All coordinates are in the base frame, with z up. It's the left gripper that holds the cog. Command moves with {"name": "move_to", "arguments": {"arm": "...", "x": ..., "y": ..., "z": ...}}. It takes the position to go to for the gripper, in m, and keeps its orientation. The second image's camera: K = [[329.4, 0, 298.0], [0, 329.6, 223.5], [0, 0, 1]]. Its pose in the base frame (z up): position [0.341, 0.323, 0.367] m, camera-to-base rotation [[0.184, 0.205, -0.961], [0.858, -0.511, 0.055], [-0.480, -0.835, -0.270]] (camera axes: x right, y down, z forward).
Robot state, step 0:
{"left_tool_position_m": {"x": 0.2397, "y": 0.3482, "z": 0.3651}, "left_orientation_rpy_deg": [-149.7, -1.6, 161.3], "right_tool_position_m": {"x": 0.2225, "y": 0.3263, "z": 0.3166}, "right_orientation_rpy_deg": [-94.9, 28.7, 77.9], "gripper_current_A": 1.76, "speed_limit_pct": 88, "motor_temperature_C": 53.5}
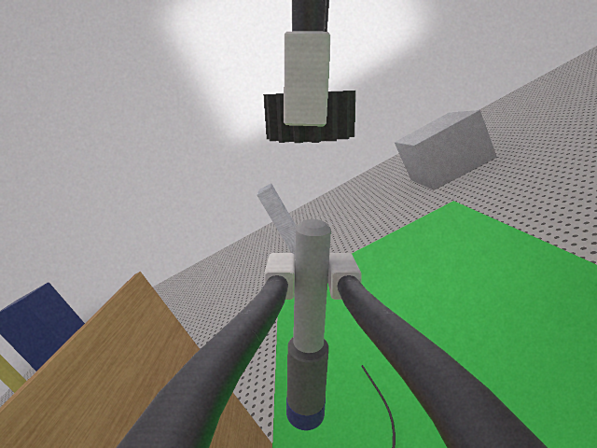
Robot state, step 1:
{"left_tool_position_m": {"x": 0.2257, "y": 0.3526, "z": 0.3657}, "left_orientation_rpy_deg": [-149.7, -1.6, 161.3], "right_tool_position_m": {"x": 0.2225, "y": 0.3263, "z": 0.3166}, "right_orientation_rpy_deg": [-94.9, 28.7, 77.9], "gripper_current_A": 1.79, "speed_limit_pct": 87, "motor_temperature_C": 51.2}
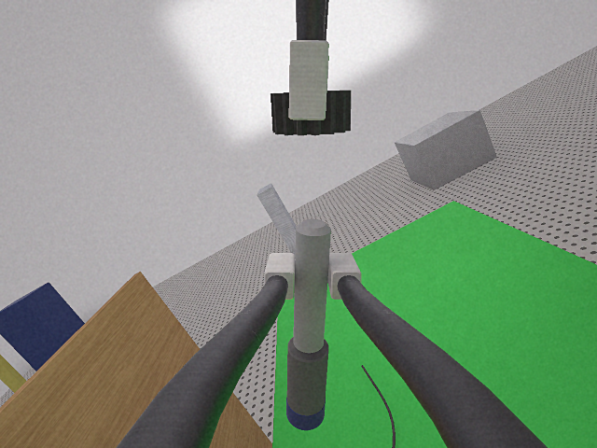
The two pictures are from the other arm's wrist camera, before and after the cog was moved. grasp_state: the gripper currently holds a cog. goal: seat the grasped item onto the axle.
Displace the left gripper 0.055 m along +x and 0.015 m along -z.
{"name": "move_to", "arguments": {"arm": "left", "x": 0.2807, "y": 0.3526, "z": 0.3507}}
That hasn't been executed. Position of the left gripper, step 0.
{"x": 0.2397, "y": 0.3482, "z": 0.3651}
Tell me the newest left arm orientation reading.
[-149.7, -1.6, 161.3]
